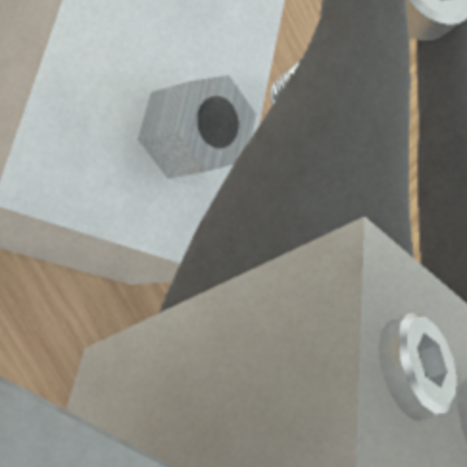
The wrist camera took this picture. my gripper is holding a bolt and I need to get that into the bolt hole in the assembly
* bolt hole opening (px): [218, 121]
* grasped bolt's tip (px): [290, 98]
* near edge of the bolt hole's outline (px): [197, 127]
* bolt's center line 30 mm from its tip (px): [382, 25]
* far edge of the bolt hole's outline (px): [238, 117]
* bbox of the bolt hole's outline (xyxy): [196, 95, 238, 148]
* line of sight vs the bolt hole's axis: 39.9°
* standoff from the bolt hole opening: 11.5 mm
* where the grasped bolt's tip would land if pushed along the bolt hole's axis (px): [245, 109]

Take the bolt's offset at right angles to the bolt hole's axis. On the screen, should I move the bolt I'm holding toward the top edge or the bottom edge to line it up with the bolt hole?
bottom

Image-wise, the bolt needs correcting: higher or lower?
Lower

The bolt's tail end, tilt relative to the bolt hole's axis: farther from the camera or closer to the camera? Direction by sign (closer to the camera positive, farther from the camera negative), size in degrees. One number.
+14.0

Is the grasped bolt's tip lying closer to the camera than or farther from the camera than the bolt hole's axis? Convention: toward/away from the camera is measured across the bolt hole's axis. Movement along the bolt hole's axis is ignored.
farther

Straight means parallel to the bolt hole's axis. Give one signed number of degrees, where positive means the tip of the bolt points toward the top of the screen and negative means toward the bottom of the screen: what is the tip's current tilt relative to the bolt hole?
-13.5
